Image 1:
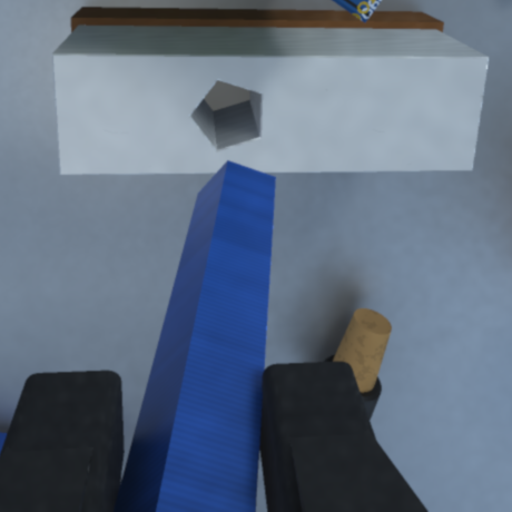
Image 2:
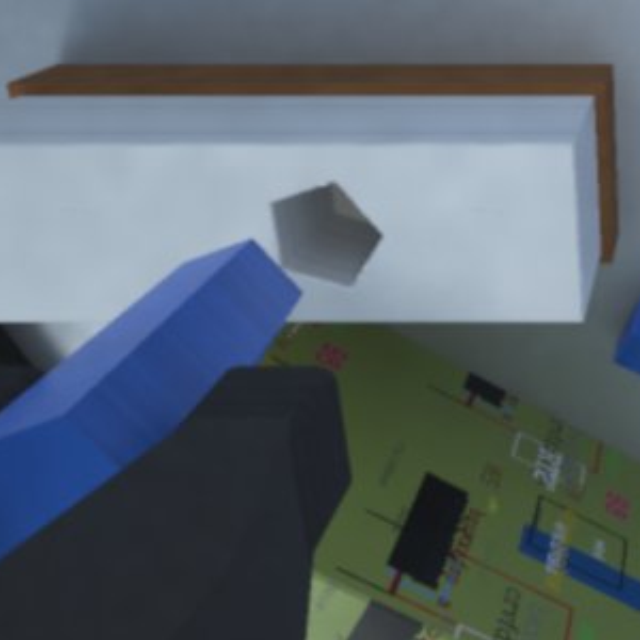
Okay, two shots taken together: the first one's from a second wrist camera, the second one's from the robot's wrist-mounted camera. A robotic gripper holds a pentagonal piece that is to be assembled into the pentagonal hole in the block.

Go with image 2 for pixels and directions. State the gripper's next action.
Tilt the pentagonal piece's rear end 9 deg to the left and 7 deg toward the bottom of the picture, pivoting on its tip. Shift the pentagonal piece 3.4 mm toward the bottom of the picture. Then push it straight in.

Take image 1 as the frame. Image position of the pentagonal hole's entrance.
[229, 116]

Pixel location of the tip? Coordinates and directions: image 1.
[240, 196]

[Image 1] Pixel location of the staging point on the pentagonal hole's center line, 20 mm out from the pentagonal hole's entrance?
[235, 151]

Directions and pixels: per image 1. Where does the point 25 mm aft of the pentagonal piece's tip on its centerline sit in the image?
[224, 299]

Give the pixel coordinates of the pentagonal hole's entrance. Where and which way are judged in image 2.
[324, 236]

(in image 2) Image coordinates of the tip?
[240, 295]

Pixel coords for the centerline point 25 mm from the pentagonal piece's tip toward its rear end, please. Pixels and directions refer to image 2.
[185, 355]

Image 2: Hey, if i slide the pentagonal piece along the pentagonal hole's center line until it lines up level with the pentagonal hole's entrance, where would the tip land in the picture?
[319, 214]

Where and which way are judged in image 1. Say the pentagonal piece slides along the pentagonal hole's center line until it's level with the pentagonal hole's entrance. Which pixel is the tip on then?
[229, 130]
